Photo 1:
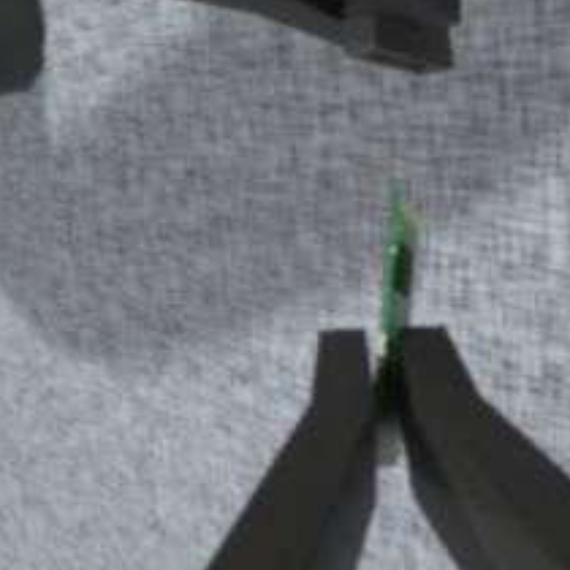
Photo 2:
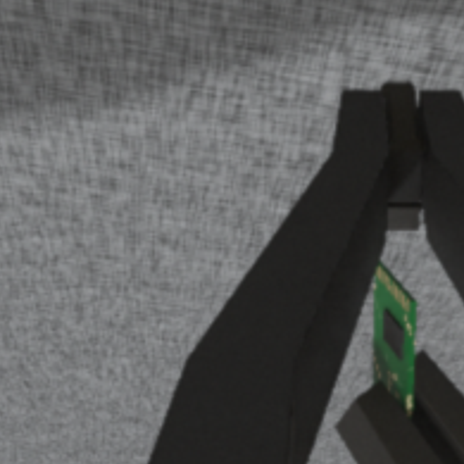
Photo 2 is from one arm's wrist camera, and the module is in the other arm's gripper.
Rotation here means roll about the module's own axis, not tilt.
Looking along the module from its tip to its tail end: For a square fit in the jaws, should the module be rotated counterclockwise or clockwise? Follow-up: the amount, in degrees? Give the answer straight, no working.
Counterclockwise, 17 degrees
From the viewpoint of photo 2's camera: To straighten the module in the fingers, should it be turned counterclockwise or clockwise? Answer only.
Counterclockwise
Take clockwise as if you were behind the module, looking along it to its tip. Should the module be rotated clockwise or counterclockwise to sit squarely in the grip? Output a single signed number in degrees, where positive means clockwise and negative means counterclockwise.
17
